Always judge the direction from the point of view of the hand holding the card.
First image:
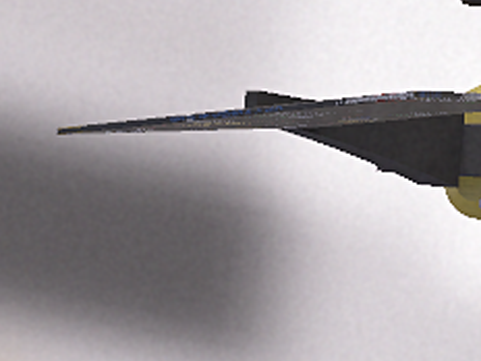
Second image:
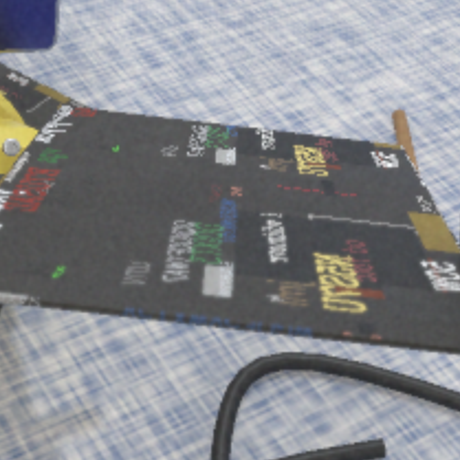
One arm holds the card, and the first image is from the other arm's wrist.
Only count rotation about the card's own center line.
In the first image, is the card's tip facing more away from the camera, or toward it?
toward
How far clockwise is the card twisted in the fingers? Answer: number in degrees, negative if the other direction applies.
7
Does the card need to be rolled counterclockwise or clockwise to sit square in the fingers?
counterclockwise
